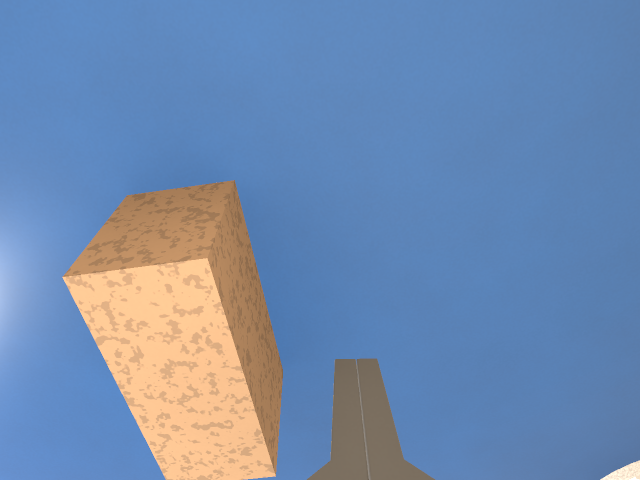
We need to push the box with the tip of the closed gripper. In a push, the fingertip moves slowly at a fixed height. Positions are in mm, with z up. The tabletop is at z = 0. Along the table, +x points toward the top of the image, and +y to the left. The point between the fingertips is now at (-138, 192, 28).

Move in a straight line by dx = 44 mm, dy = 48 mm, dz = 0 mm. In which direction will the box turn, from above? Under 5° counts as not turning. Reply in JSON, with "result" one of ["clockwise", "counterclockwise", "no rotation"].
{"result": "counterclockwise"}

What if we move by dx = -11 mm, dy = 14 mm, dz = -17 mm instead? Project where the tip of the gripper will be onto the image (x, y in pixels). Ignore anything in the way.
(301, 356)

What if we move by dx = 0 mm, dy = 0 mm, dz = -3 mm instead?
(354, 364)
